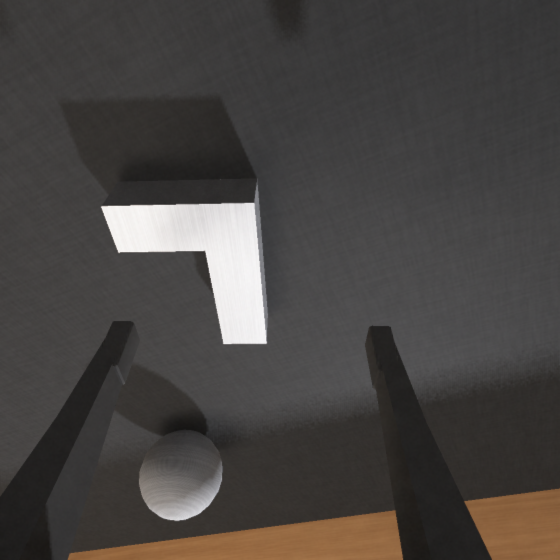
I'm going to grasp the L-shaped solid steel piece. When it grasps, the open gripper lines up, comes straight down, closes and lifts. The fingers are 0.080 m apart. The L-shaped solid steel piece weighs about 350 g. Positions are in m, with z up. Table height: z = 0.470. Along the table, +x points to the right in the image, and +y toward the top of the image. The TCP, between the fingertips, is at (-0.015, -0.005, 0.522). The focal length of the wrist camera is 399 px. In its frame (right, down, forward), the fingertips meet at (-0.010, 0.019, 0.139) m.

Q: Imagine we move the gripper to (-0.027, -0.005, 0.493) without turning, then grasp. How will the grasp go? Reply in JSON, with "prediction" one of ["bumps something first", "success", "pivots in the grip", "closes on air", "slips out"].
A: {"prediction": "closes on air"}
